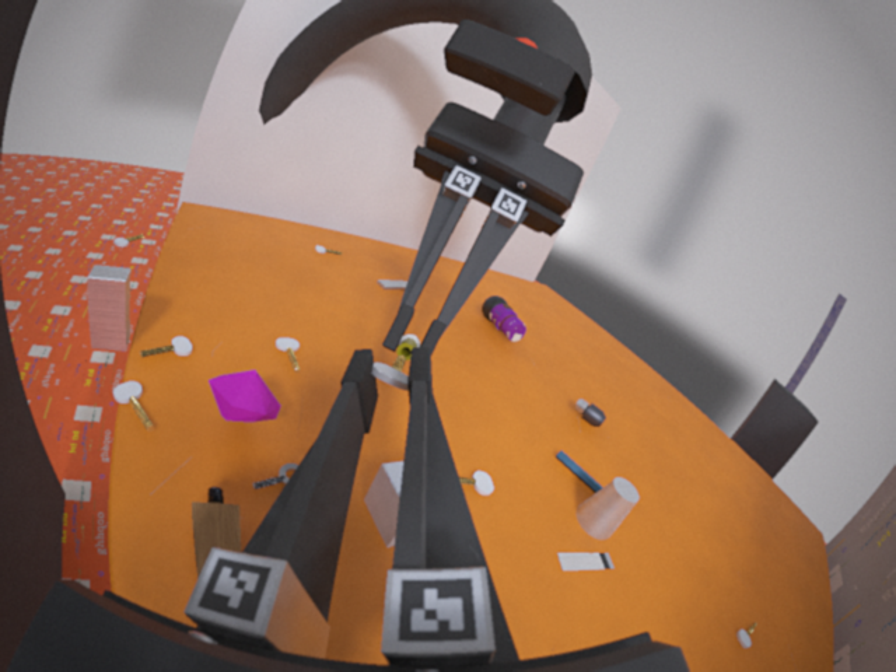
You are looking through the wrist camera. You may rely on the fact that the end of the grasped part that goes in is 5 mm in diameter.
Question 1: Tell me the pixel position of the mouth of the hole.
[405, 351]

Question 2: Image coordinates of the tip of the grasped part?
[400, 359]

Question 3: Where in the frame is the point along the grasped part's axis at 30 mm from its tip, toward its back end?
[393, 375]

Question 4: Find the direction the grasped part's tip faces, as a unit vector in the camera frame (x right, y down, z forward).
[-0.01, -0.14, 0.99]

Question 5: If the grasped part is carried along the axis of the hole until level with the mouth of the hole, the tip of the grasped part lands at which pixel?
[404, 353]

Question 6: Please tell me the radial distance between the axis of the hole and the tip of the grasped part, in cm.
0.12 cm
